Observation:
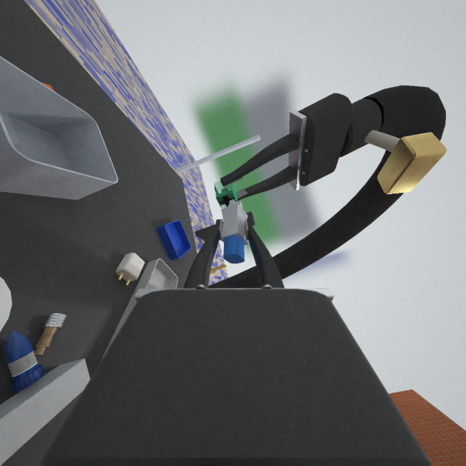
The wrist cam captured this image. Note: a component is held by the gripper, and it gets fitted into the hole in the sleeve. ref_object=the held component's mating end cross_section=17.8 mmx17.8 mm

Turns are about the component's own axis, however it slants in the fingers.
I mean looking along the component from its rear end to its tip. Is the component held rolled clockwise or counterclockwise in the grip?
counterclockwise

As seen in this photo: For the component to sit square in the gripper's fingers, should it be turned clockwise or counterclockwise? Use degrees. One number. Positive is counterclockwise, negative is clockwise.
-30

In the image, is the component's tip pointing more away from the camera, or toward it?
away
